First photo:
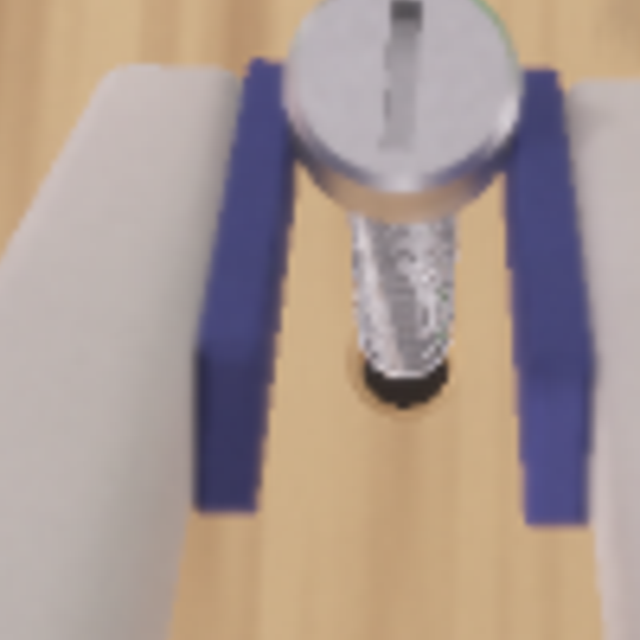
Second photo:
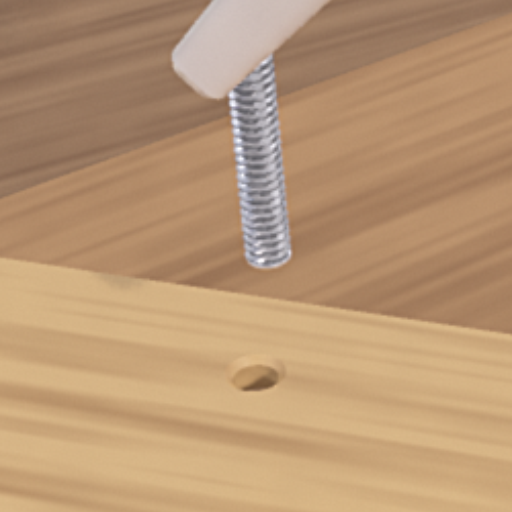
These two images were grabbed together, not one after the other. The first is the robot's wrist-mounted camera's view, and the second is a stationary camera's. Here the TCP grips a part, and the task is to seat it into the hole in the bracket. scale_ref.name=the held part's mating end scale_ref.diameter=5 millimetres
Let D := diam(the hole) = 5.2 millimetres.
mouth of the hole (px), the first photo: [405, 359]
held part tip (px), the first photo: [404, 333]
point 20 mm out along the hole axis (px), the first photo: [407, 254]
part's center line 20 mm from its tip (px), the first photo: [403, 211]
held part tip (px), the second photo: [268, 257]
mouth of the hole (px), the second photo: [255, 372]
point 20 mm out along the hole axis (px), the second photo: [239, 222]
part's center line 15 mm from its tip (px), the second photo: [256, 137]
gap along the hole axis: 16.1 mm
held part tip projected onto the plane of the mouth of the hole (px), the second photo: [279, 376]
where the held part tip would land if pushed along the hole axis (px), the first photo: [403, 411]
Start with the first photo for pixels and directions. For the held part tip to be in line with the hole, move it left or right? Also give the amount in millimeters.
0.2 mm right
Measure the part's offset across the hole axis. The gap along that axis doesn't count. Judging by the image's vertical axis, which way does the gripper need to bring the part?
Up
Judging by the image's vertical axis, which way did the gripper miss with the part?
Down
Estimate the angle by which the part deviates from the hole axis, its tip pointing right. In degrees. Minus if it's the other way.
1
